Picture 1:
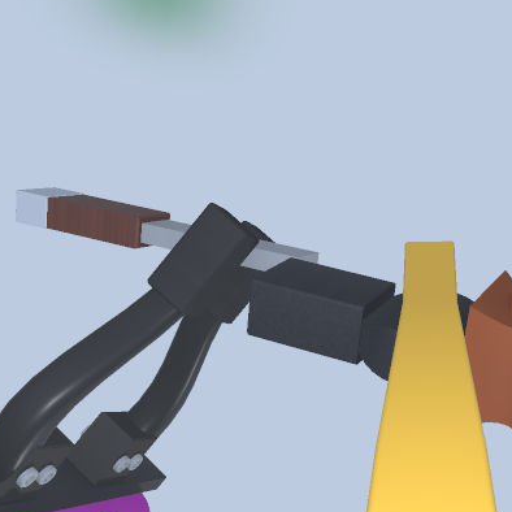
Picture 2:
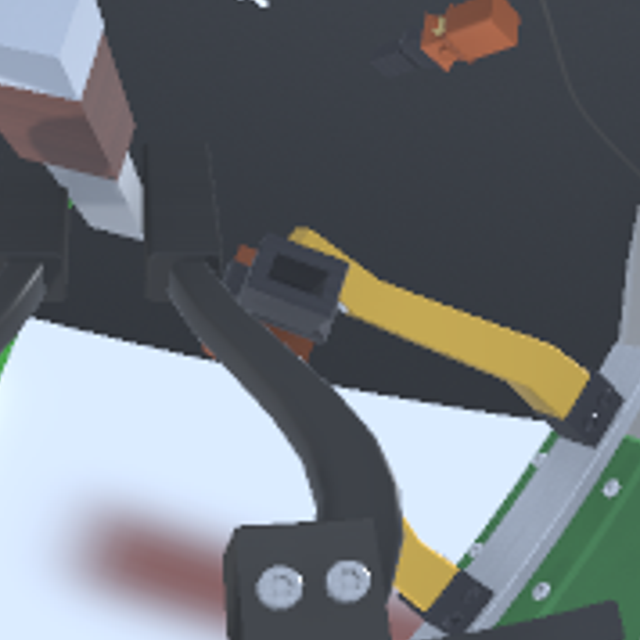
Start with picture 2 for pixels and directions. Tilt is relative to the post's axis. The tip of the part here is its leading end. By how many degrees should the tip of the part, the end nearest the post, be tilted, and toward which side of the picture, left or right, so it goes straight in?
4° to the left
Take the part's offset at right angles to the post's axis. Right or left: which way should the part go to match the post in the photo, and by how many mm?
Left, 33 mm
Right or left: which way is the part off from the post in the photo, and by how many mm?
Right, 33 mm
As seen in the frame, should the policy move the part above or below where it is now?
Above
